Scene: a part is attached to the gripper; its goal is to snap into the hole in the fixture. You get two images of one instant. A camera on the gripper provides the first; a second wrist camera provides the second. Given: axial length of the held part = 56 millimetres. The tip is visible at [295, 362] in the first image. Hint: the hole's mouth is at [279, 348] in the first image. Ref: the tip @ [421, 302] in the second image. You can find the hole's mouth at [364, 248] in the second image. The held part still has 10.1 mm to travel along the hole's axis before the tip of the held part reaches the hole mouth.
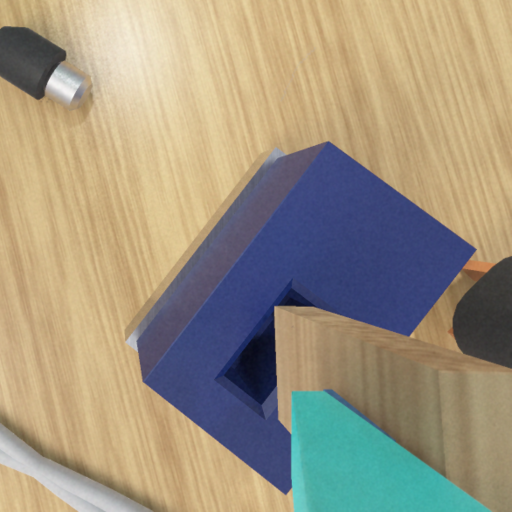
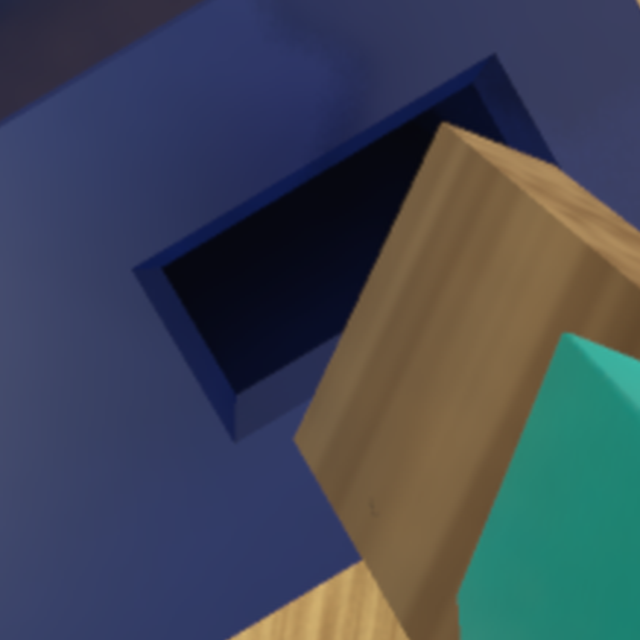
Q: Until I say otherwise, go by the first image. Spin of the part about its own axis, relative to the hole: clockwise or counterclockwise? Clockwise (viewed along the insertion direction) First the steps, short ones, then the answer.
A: Across its tip, its midline runs from [293, 306] to [297, 419]
Matched to the hole, that would run from [328, 318] to [262, 406]
So it's rolled about 38° counterclockwise
Answer: Counterclockwise
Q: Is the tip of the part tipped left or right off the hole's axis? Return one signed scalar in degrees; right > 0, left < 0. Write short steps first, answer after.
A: Tip at [295, 362]
50 mm back along its center line: [454, 470]
If it were straight, that would be at [467, 506]
The difference has a component of 11.4 px left
At about 9.22 px/mm, that's 11.4 / 9.22 = 1.2 mm
Its back end leans asin(1.2 / 50) = 1° that way, so its tip points right
Answer: +1
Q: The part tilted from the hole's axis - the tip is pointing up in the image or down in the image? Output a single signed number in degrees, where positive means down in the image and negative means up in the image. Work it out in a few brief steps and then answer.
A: Tip at [295, 362]
50 mm back along its center line: [454, 470]
If it were straight, that would be at [467, 506]
The difference has a component of 35.7 px up in the image
At about 9.03 px/mm, that's 35.7 / 9.03 = 4.0 mm
Its back end leans asin(4.0 / 50) = 5° that way, so its tip points down in the image
Answer: +5
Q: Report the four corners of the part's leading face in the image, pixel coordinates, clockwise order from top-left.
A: [273, 306], [312, 306], [317, 420], [278, 419]
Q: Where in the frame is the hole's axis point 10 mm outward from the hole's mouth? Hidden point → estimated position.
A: [295, 362]
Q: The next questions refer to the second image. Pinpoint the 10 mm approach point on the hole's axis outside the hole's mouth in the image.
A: [420, 302]
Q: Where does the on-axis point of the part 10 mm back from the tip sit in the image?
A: [488, 380]
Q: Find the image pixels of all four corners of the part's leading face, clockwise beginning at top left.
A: [440, 120], [552, 164], [402, 478], [292, 437]
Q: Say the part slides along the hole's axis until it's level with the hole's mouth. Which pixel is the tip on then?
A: [364, 248]
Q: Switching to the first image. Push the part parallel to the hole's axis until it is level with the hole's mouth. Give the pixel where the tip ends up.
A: [279, 348]
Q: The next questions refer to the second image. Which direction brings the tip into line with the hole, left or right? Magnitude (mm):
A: 0.0 mm
